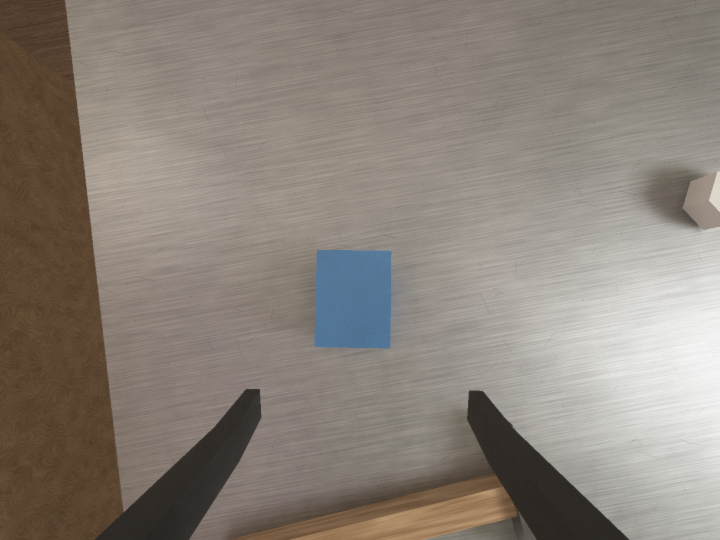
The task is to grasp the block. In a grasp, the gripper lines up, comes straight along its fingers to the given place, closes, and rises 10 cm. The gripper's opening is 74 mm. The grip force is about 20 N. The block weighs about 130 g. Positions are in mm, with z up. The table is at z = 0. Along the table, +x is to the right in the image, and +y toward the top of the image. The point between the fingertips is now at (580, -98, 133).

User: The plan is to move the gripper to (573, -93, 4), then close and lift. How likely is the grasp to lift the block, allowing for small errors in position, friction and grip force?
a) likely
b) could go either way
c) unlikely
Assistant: b
